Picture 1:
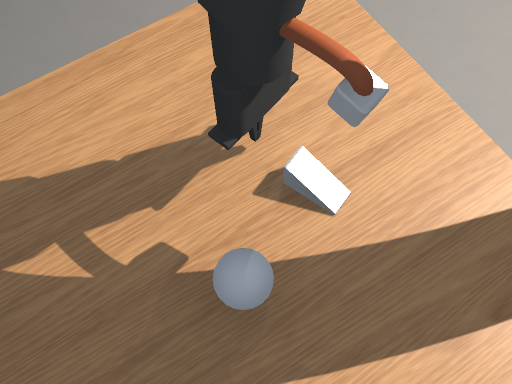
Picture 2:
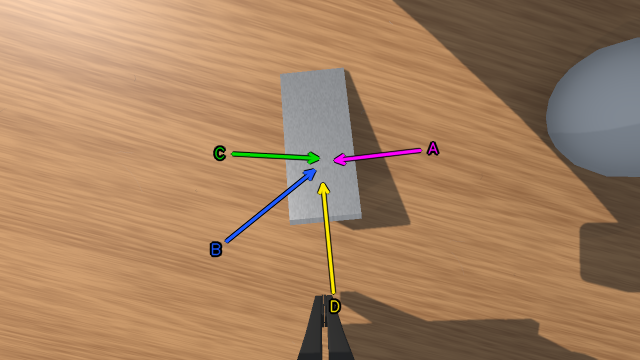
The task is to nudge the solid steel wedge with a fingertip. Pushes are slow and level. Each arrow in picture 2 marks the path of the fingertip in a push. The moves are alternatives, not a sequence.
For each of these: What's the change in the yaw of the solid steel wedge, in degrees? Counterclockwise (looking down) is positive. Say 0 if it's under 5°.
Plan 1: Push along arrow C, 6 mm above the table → 0
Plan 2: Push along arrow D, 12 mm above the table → 0
